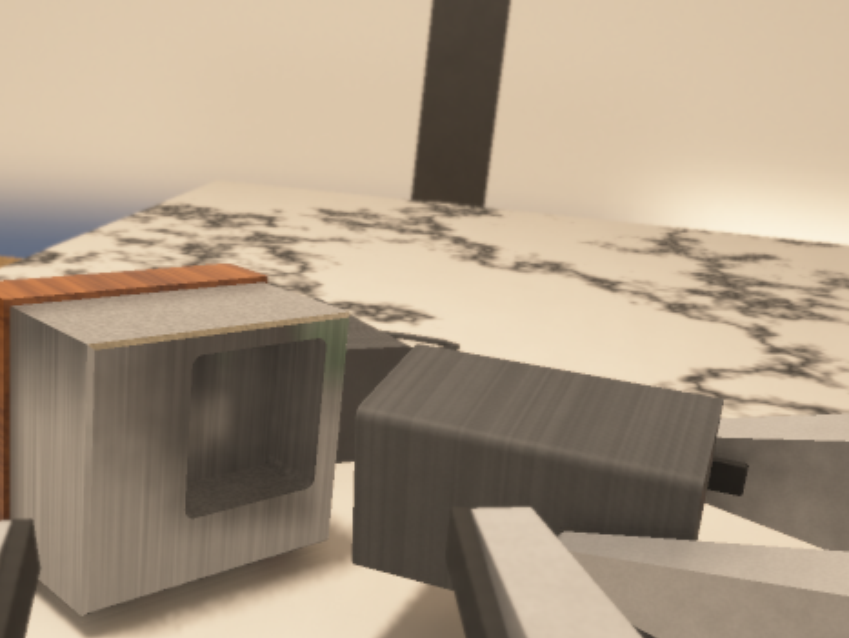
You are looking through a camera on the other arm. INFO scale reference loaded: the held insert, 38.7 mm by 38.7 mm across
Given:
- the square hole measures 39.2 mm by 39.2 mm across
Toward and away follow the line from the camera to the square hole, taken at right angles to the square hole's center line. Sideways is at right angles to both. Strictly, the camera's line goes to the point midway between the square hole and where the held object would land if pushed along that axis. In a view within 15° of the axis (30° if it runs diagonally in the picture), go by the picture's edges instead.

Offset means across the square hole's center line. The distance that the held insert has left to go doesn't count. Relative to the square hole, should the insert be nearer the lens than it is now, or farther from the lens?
Nearer
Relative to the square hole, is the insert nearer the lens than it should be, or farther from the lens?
Farther
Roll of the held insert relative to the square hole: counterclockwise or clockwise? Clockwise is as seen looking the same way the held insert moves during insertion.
Counterclockwise
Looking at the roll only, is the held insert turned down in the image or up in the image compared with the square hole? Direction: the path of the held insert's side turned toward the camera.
Down
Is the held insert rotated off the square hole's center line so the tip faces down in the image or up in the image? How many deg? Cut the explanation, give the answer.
Down, 12°
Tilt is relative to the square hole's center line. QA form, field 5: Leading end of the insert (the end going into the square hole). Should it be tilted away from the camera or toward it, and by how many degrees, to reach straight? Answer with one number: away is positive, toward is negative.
22°
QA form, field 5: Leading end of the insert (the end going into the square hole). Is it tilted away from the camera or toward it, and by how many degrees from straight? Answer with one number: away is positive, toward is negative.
-22°
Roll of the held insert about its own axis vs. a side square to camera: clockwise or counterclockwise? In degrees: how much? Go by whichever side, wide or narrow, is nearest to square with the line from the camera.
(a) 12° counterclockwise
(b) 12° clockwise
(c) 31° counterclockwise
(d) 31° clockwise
c
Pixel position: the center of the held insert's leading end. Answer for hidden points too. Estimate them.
(386, 450)
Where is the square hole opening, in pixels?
(257, 426)
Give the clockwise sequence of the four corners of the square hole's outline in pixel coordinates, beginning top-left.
(192, 356), (327, 336), (313, 487), (184, 521)
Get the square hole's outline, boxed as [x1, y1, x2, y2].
[184, 336, 327, 521]
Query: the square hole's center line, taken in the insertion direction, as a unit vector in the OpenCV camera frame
[-0.65, -0.27, 0.71]
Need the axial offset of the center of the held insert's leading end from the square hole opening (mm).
28.6 mm
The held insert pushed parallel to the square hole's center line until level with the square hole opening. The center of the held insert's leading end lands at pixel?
(304, 413)
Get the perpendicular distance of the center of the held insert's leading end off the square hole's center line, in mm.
14.3 mm
